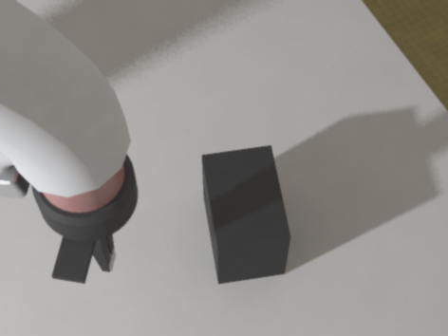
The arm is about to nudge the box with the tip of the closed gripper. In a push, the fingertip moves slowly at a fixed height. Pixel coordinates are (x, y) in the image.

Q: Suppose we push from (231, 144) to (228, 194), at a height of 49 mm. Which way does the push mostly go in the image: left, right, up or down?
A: down

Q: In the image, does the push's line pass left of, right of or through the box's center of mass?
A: Left of it

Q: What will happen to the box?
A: It slides, and turns counterclockwise by about 15° (seen from above).
